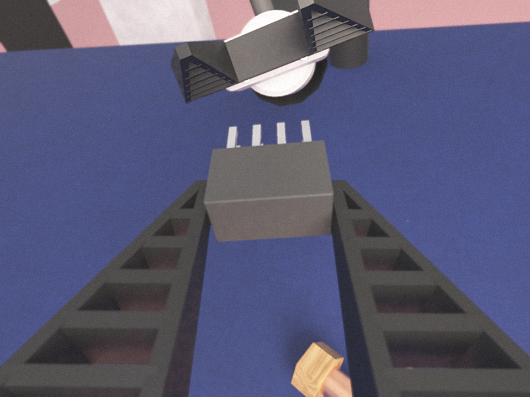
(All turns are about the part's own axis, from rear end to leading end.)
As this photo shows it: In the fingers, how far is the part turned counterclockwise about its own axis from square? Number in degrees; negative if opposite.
6
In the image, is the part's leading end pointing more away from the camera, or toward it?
Away
